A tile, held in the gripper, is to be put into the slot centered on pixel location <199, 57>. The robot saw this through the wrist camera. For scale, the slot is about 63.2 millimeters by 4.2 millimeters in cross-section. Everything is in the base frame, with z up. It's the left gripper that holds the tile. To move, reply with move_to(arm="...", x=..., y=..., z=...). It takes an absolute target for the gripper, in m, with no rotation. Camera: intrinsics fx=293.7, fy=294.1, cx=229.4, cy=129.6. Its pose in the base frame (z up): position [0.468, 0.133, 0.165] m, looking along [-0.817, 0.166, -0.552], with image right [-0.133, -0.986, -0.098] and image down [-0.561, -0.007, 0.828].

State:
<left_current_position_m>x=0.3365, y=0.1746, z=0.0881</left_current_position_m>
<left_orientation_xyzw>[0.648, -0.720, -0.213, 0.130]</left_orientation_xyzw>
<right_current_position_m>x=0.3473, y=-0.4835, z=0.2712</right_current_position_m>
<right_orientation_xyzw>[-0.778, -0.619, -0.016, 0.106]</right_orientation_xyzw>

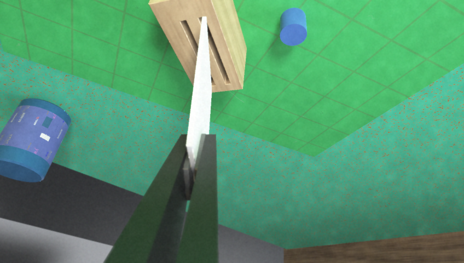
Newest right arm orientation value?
[-0.778, -0.619, -0.016, 0.106]

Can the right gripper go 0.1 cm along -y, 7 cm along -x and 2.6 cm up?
move_to(arm="right", x=0.2773, y=-0.4845, z=0.2972)
